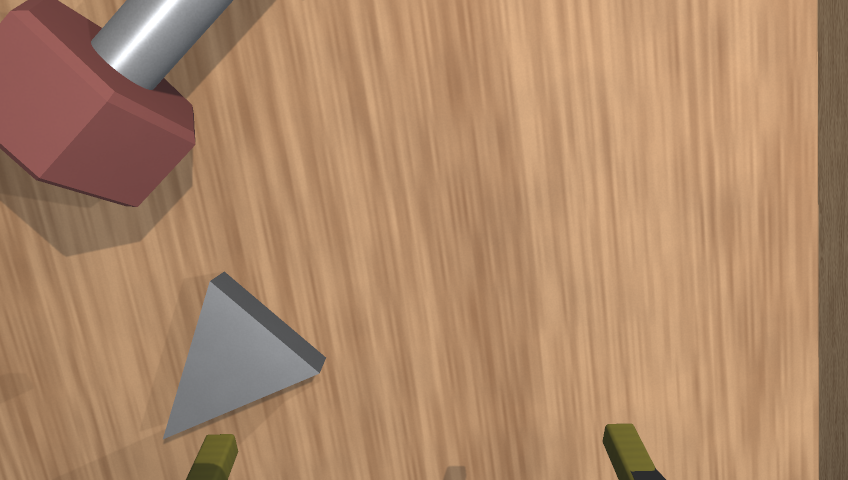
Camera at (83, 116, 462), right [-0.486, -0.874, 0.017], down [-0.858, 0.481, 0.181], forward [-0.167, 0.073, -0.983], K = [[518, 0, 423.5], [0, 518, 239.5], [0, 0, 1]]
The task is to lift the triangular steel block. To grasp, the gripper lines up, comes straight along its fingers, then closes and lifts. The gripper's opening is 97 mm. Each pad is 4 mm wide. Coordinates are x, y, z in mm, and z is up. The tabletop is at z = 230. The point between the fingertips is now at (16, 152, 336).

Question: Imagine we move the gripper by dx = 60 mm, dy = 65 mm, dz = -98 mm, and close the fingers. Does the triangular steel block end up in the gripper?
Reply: No

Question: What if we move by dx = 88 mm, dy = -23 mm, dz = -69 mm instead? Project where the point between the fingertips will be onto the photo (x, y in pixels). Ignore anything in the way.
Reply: (355, 113)

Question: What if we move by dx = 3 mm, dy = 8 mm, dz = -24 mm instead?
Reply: (393, 396)

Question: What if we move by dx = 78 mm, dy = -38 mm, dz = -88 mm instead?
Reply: (406, 117)

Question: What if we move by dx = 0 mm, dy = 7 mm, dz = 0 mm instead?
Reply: (398, 449)

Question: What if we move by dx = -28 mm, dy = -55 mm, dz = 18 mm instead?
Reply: (688, 469)

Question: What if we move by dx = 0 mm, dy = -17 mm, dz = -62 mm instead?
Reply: (458, 326)
